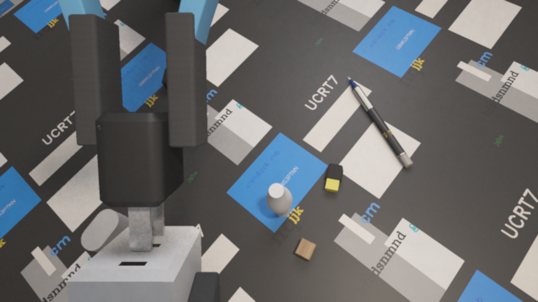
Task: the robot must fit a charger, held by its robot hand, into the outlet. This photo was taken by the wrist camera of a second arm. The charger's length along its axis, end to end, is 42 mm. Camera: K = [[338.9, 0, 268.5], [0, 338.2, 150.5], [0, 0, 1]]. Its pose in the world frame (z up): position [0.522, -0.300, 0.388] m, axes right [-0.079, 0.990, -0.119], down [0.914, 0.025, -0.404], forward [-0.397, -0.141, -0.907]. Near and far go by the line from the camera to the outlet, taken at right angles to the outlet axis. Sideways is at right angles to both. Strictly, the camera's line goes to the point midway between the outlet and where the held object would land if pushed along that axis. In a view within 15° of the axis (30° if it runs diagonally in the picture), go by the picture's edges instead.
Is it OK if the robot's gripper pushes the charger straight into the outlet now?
Not yet. Shift the charger 2.2 mm left and 7.0 mm toward the camera. Then push it straight in.
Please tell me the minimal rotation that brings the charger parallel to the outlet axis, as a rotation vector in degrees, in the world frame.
[0, 0, 0]
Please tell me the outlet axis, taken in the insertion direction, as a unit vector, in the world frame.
[0.86, 0.00, -0.52]
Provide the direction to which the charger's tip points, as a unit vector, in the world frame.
[0.86, 0.00, -0.52]
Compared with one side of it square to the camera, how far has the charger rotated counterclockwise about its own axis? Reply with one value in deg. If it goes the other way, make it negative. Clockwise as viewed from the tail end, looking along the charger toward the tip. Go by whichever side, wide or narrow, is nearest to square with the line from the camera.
-19.1
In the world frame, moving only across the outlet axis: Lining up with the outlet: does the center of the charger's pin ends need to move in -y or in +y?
+y
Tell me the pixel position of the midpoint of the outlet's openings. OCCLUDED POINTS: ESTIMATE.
(141, 253)
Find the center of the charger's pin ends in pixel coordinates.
(148, 243)
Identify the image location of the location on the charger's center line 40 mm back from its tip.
(143, 118)
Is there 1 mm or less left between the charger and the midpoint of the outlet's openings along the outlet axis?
Yes
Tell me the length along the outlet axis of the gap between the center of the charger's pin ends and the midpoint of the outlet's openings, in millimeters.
0.4 mm
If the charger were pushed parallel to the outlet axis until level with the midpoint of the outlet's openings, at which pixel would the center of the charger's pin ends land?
(148, 244)
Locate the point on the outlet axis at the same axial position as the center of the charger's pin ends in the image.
(141, 252)
